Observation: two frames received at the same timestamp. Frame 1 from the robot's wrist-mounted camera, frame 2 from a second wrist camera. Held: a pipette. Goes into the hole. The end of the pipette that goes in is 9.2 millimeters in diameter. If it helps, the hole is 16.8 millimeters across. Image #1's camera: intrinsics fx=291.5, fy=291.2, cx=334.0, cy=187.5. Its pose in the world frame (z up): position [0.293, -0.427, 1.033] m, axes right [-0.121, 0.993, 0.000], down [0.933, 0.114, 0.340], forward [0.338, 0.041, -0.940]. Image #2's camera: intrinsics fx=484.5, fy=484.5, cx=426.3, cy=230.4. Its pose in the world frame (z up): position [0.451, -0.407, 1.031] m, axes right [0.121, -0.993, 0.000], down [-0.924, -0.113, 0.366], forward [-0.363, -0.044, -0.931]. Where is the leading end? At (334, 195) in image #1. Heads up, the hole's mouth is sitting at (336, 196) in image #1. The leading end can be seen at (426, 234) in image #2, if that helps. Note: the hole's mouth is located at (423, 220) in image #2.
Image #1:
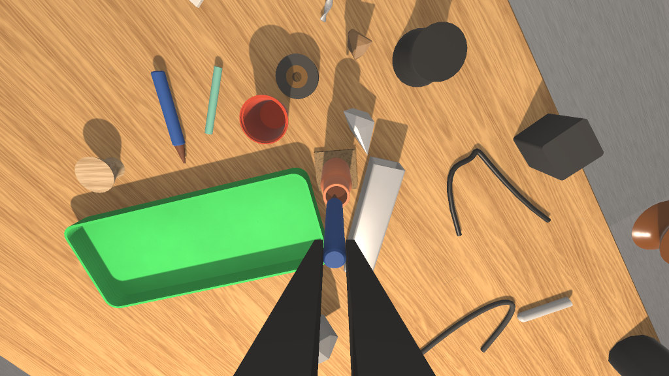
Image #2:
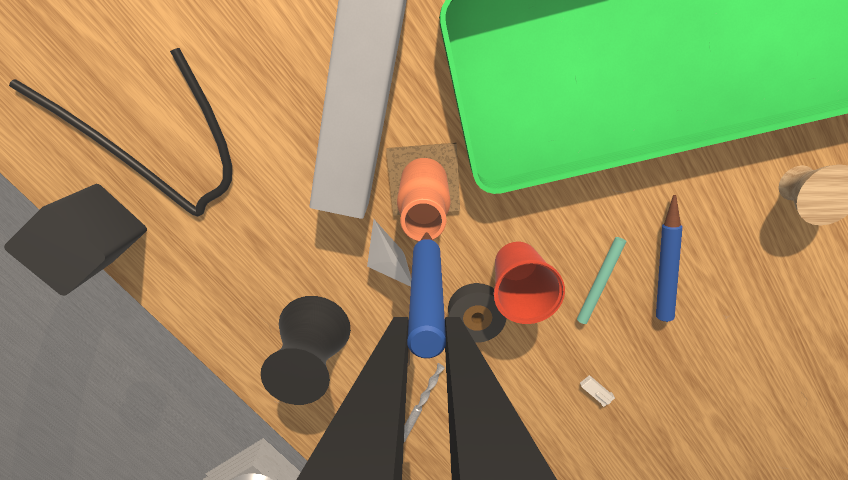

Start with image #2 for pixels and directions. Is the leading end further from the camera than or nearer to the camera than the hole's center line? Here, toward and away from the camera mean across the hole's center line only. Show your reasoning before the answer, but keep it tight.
Image #2: leading end at (426, 234), hole at (423, 220)
Image #1: leading end at (334, 195), hole at (336, 196)
Let g be the gap along the axis, d the offset away from image #2's camera, and s the offset to the right in image #2
s ≈ 1.6 mm
In image #2 it looks 5.8 mm out along the axis: 0.35 g + 0.94 d - 0.01 s = 5.8
In image #1 it looks -0.8 mm out along the axis: 0.37 g - 0.93 d - 0.03 s = -0.8
Solving: g = 7.0 mm, d = 3.6 mm
Answer: Further

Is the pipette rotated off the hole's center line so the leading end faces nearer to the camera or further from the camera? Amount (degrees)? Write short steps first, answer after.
Leading end at (426, 234)
50 mm back along its center line: (426, 287)
If it were straight, that would be at (426, 287)
The difference has a component of 0.0 px further from the camera
At about 2.55 px/mm, that's 0.0 / 2.55 = 0.0 mm
Its back end leans asin(0.0 / 50) = 0° that way
Answer: 0°

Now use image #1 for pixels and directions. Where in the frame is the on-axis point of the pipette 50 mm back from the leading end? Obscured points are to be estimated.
(334, 226)

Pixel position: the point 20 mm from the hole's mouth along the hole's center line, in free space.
(336, 206)

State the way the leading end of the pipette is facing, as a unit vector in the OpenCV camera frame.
[0.00, -0.34, 0.94]

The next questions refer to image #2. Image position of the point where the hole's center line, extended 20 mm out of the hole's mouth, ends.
(423, 237)

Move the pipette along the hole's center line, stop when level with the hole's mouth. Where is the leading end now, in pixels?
(426, 228)

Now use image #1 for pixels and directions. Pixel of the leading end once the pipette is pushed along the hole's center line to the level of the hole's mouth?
(334, 191)

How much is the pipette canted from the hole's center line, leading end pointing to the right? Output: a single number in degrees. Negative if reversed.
0
